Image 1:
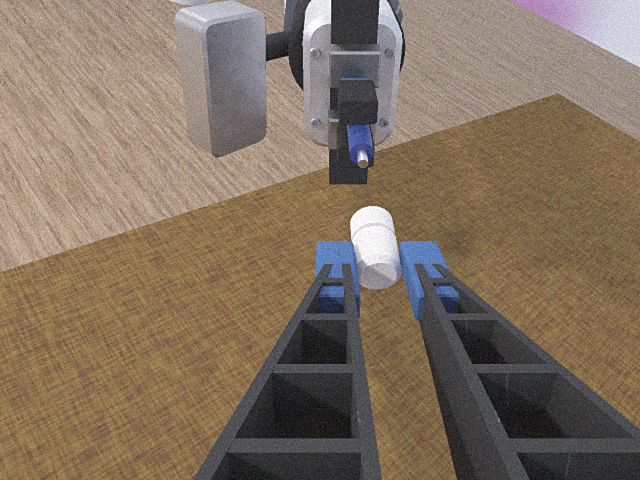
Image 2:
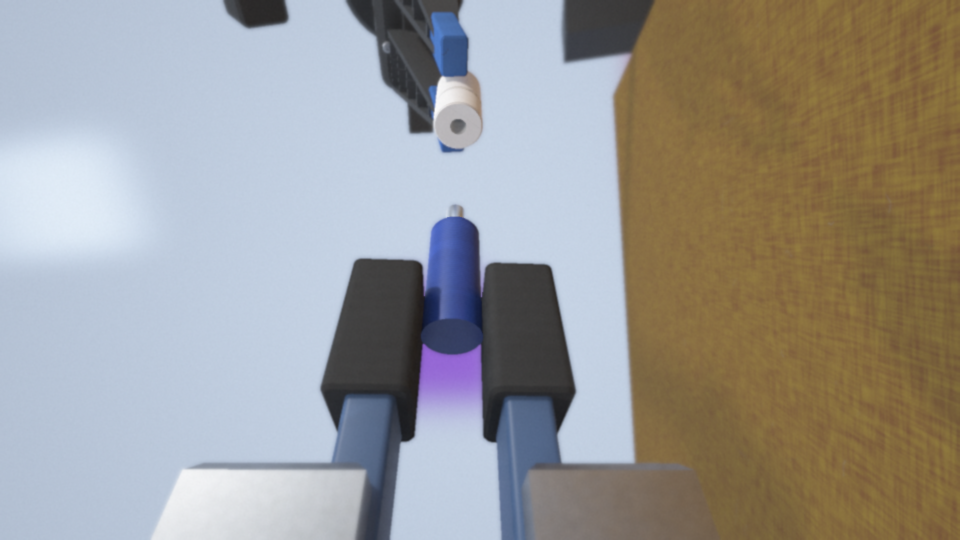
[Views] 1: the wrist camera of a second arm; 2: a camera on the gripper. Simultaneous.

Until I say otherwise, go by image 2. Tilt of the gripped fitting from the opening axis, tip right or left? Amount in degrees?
0°
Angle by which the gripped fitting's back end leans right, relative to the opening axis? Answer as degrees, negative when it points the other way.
0
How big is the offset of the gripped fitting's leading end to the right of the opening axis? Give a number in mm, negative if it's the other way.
0.0
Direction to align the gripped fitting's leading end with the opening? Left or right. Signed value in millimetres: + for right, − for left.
0.0
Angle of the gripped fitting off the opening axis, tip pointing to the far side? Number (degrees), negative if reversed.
0
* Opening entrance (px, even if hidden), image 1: (371, 222)
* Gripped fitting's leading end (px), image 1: (363, 163)
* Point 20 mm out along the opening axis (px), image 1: (366, 187)
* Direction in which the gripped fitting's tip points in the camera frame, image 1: [0.00, 0.63, -0.78]
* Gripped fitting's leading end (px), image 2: (455, 211)
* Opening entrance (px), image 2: (458, 126)
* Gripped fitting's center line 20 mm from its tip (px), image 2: (453, 285)
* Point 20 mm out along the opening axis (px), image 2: (457, 168)
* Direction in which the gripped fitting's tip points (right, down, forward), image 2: [-0.02, -0.71, 0.71]
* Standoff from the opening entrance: 35.9 mm
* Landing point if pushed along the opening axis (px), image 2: (458, 126)
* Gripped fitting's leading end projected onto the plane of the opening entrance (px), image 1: (371, 222)
